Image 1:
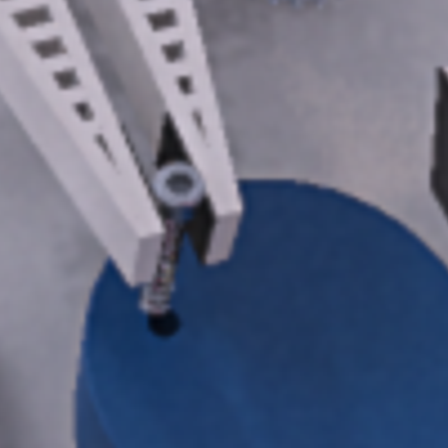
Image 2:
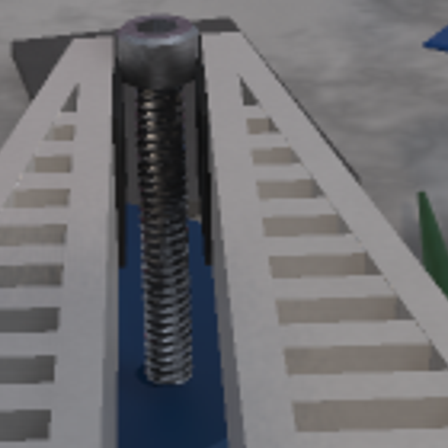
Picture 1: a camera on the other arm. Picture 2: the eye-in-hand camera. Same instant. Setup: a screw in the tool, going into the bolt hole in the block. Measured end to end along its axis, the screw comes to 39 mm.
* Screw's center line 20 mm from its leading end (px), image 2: [163, 202]
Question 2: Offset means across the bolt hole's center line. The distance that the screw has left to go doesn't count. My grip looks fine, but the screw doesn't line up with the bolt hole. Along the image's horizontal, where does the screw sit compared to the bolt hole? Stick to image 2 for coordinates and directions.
To the right of it.
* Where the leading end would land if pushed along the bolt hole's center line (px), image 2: [170, 389]
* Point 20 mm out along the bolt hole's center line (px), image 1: [177, 266]
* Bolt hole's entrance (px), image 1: [163, 322]
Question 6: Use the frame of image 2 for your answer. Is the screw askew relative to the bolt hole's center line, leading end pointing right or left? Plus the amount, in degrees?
0 deg
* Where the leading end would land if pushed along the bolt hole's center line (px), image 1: [152, 306]
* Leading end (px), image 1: [153, 302]
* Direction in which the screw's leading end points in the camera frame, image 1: [-0.04, 0.53, 0.85]
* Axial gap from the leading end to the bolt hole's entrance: 0.17 cm
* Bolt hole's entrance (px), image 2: [162, 372]
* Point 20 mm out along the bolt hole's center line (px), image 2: [156, 203]
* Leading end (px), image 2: [169, 375]
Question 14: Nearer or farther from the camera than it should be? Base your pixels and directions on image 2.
nearer
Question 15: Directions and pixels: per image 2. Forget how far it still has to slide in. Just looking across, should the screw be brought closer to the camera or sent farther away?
farther away
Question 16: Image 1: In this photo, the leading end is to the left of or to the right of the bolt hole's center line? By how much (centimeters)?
0.24 cm left
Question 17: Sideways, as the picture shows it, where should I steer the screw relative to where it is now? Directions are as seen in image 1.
Further right
